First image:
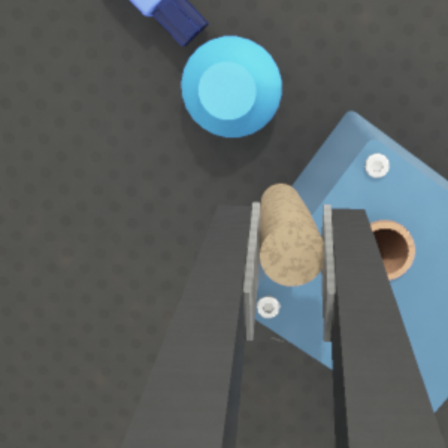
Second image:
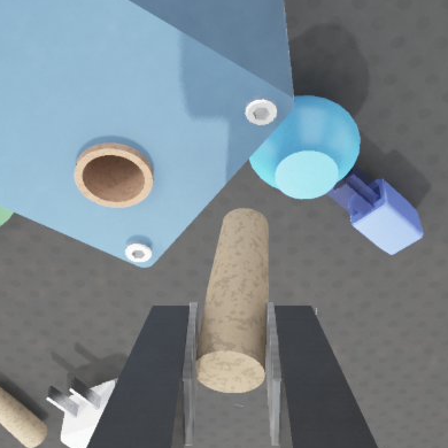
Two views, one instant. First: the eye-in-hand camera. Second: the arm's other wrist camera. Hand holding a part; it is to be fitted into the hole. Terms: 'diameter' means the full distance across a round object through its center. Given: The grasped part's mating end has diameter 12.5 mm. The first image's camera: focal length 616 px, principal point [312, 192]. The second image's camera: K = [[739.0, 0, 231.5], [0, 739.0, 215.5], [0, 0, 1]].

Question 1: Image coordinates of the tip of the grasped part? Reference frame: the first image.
[280, 202]
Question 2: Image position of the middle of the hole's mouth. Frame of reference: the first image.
[384, 251]
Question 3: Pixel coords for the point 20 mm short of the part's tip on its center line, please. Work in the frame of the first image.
[286, 225]
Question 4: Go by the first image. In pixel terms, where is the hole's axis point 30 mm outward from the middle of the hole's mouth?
[403, 296]
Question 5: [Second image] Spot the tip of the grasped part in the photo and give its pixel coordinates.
[245, 224]
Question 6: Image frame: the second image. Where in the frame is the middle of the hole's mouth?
[113, 179]
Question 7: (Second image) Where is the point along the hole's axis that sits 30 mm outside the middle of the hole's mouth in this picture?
[94, 287]
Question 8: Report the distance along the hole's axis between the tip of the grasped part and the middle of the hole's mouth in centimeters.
0.06 cm
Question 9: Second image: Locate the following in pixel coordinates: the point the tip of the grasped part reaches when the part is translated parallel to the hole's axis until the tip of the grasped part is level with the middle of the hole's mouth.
[245, 223]
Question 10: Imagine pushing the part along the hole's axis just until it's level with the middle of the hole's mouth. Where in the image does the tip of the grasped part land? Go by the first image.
[280, 202]
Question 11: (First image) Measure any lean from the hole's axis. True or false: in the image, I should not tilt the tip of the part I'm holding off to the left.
True
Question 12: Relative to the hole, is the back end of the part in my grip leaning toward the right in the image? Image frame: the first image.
Yes
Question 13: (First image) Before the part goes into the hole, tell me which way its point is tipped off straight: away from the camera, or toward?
Toward
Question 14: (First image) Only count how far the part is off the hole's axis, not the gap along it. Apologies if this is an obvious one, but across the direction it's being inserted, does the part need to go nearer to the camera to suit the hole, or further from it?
further
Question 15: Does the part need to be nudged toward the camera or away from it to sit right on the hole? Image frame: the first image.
Away from it
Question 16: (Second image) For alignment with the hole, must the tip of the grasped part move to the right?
No
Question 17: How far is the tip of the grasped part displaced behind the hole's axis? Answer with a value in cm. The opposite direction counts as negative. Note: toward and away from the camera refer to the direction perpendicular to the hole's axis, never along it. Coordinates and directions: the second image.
+1.01
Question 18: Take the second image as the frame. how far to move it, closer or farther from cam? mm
closer, 10.1 mm
